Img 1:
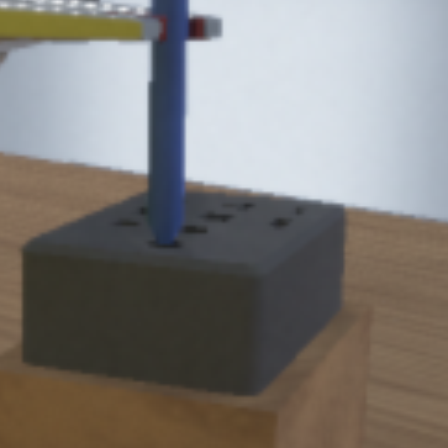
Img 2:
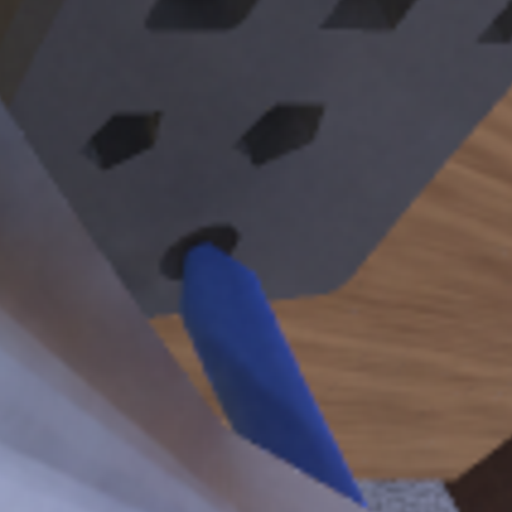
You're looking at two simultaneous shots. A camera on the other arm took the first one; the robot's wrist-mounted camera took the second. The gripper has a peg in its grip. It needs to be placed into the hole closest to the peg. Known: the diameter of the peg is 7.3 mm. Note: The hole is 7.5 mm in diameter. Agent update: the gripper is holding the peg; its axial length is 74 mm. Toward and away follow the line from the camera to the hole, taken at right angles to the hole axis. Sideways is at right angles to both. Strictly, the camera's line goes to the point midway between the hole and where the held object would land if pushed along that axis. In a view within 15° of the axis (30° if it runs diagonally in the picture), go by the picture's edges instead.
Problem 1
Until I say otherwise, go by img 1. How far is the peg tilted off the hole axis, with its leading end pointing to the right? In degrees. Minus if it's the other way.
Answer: 0.1

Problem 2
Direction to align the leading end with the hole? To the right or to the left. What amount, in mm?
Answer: 0 mm

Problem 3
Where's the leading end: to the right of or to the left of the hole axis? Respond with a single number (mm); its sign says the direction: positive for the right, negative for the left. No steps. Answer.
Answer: 0

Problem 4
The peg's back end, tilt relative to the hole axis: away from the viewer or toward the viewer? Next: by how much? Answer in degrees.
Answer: toward, 0.1 deg
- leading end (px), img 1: (164, 243)
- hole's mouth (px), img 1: (164, 244)
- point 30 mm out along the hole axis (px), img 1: (168, 91)
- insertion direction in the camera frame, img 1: [-0.02, 0.97, 0.24]
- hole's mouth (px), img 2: (198, 252)
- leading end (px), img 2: (199, 253)
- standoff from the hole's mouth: 0 mm
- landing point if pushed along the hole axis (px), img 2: (198, 252)
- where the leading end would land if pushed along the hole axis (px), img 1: (164, 244)
